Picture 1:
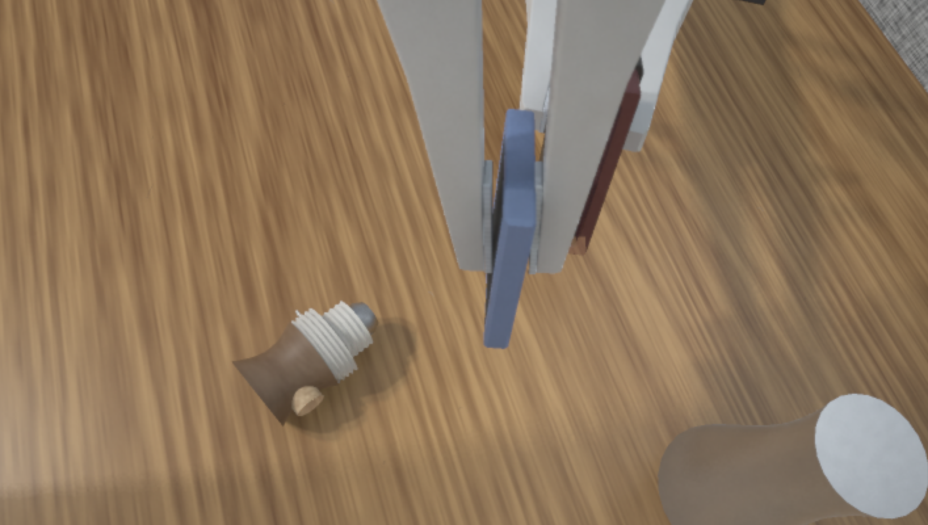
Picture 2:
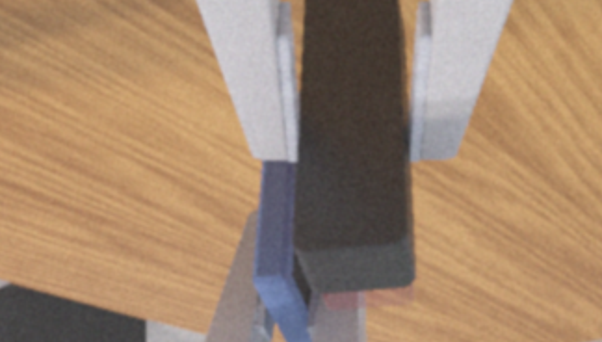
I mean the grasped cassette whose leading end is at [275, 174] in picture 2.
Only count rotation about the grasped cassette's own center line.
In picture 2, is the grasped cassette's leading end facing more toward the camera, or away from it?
Toward
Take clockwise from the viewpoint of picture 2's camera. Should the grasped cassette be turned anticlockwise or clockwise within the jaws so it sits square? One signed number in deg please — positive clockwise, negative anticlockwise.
6
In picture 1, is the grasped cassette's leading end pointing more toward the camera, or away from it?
Away
